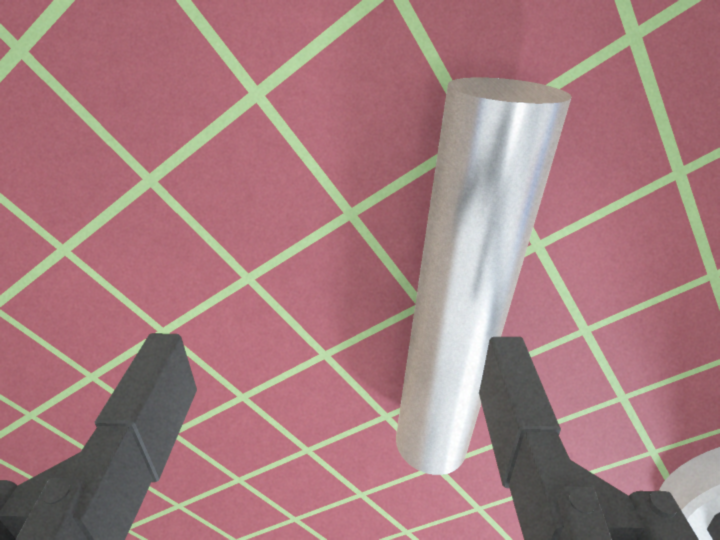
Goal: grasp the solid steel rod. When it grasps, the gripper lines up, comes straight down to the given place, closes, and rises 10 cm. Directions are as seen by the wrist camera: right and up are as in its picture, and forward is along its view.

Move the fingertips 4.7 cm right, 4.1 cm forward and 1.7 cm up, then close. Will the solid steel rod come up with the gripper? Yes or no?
Yes

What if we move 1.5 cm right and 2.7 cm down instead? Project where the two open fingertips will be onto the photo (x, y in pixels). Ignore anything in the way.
(239, 452) and (532, 457)

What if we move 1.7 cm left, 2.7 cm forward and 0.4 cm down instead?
(170, 357) and (413, 360)
